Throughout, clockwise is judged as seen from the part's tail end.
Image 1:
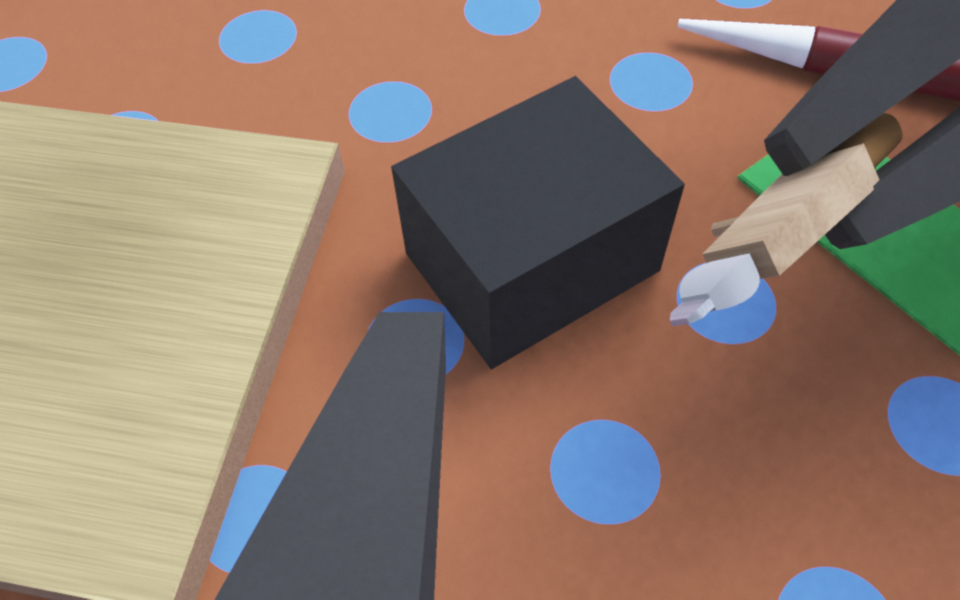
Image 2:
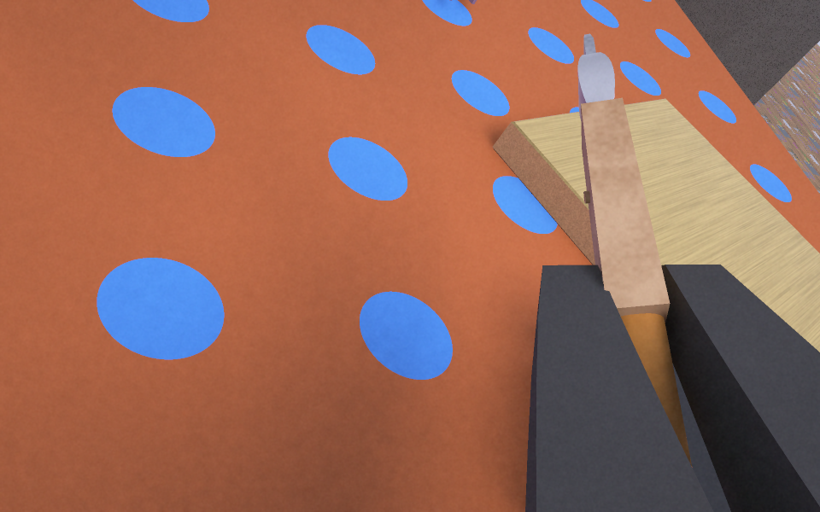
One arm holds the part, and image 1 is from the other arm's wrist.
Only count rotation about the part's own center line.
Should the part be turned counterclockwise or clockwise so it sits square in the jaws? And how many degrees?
Clockwise, 12 degrees
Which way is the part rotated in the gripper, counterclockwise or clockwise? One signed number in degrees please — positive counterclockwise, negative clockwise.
+12
